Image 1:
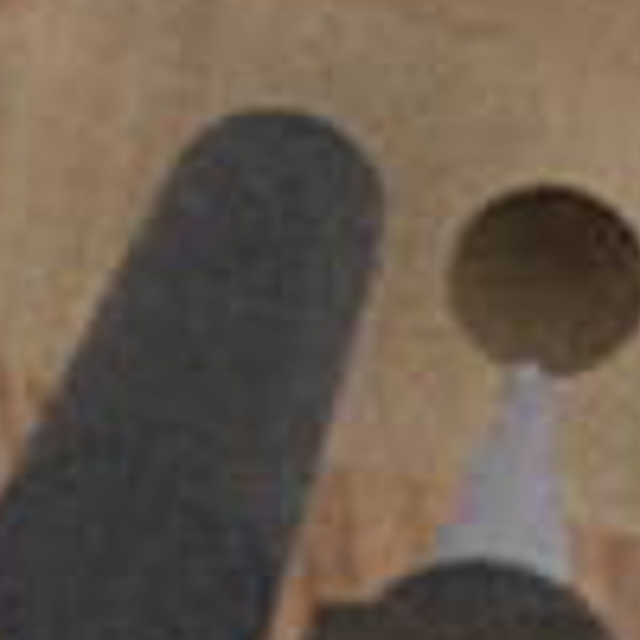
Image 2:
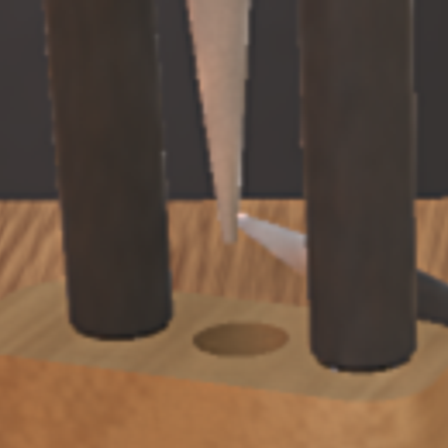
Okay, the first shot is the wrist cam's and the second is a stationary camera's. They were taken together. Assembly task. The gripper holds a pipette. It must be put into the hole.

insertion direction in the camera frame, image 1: [0.02, -0.33, 0.94]
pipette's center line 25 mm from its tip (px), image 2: (220, 34)

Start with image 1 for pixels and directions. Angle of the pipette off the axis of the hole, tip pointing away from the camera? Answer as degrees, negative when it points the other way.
-0.2
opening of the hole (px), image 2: (240, 339)
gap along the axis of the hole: 13 mm
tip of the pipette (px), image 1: (528, 378)

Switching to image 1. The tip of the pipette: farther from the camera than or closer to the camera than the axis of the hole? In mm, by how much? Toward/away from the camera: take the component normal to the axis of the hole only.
farther, 1 mm

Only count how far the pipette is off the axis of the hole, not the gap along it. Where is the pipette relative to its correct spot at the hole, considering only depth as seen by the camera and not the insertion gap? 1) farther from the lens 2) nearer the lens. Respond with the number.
1
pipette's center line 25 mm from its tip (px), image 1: (500, 560)
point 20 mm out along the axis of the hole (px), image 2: (233, 181)
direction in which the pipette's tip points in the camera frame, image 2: [0.01, 0.88, 0.48]
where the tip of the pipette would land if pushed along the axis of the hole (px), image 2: (235, 342)
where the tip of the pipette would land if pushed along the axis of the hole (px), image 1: (539, 301)
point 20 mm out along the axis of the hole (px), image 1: (531, 402)
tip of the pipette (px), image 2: (230, 240)
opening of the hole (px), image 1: (548, 281)
